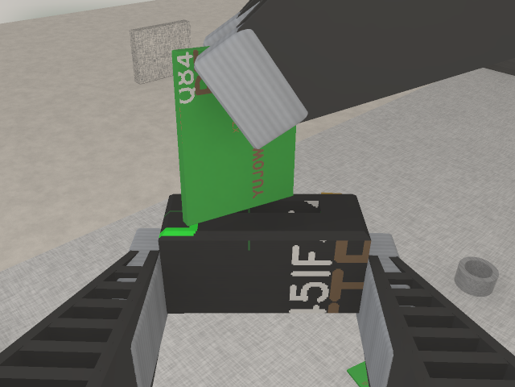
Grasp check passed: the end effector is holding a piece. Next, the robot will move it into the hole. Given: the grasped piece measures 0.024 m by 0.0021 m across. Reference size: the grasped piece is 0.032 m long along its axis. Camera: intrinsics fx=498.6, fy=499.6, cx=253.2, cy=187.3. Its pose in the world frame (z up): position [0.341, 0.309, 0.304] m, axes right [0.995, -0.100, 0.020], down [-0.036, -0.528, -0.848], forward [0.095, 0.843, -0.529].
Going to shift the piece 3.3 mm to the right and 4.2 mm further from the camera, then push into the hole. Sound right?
Not yet. Swing the piece's tail end 6° nearer to the camera, pivoting on its leading end. Turn it 31° clockwise, as seen from its tail end. Then make that move, and push it straight in.

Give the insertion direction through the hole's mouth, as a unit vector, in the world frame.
[0.01, 0.00, -1.00]

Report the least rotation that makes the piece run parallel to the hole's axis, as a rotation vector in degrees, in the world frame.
[6, -1, 0]

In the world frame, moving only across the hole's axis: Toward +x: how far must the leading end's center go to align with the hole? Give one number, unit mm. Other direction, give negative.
3.7

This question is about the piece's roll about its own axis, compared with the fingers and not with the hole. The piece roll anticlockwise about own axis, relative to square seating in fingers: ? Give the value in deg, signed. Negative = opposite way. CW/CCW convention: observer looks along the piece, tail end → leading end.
31
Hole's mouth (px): [257, 206]
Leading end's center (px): [240, 208]
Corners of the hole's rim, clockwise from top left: [194, 200], [318, 200], [321, 212], [192, 212]
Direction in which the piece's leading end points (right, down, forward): [0.00, 0.89, 0.45]
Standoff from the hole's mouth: 2.4 mm
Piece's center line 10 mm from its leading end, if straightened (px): [240, 164]
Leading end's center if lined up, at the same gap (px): [257, 197]
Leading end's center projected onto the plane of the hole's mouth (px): [240, 218]
